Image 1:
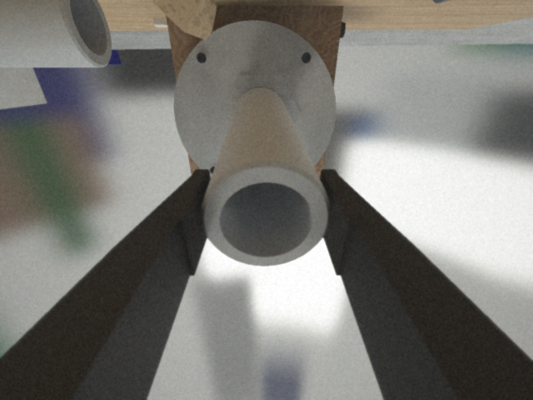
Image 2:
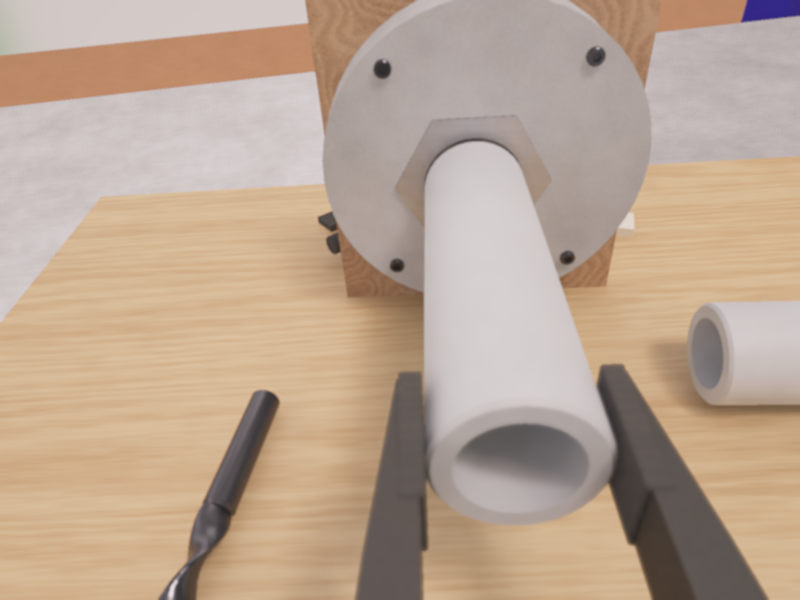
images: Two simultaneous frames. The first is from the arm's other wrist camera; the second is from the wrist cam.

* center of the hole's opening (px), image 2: (473, 184)

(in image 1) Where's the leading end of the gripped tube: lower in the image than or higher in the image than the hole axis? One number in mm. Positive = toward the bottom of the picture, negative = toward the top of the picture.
0
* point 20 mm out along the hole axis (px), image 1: (260, 118)
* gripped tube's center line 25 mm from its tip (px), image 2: (478, 218)

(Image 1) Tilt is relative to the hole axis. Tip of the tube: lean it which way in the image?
Right
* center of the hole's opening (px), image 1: (260, 114)
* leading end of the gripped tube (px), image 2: (474, 189)

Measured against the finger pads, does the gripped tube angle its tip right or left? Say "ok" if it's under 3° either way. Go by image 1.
ok
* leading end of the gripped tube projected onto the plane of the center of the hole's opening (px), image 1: (260, 114)
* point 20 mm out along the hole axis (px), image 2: (477, 209)
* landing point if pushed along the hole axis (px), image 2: (473, 184)

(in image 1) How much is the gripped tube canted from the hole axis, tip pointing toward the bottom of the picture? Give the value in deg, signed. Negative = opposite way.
-4

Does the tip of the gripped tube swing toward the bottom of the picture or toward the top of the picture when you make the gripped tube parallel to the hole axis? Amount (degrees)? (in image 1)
down, 4°
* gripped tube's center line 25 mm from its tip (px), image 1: (261, 123)
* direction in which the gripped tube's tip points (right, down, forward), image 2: [0.04, -0.57, 0.82]
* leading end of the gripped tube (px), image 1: (260, 115)
